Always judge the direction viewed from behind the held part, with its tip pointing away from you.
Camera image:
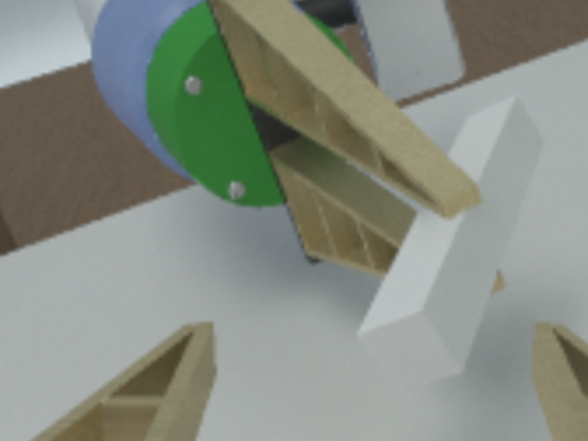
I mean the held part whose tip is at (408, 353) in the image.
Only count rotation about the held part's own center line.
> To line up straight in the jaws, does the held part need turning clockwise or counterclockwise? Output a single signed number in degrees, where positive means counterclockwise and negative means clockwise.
+17
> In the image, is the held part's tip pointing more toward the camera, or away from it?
toward
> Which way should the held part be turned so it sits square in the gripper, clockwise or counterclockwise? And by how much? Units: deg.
counterclockwise, 17°
